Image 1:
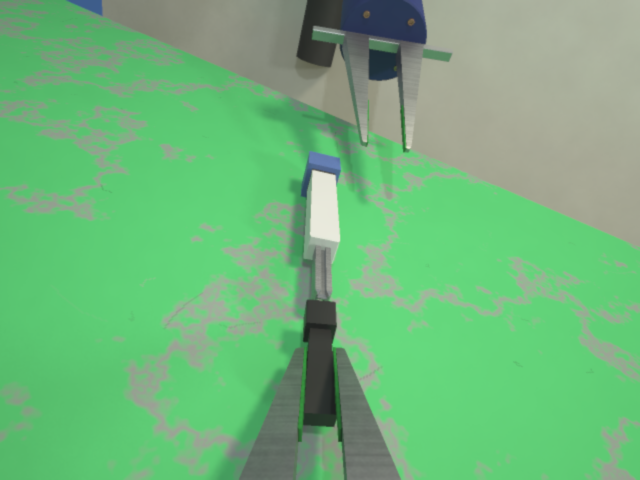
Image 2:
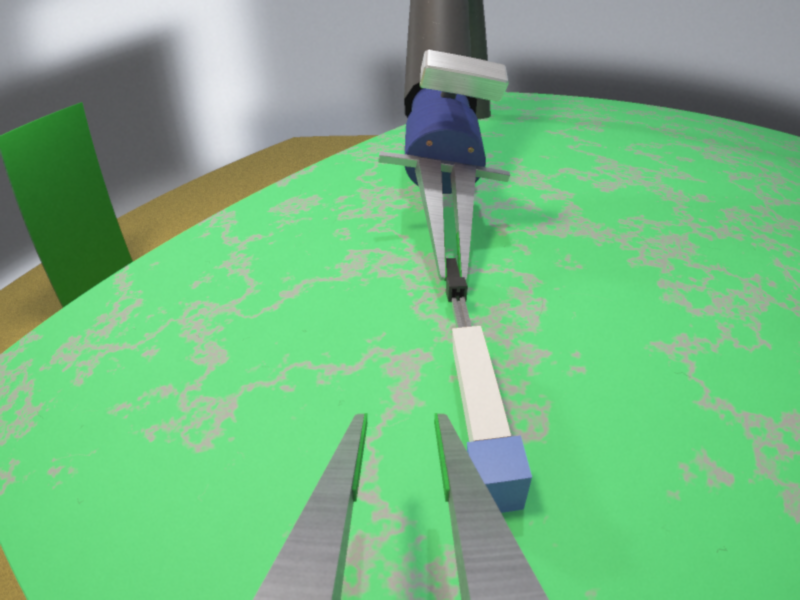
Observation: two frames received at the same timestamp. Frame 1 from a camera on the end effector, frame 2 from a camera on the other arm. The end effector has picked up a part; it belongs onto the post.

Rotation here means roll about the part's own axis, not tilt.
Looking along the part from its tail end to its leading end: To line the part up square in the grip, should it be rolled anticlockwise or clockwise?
anticlockwise
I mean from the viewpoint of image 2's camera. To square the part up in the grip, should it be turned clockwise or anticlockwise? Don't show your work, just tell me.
clockwise
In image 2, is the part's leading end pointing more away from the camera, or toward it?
toward
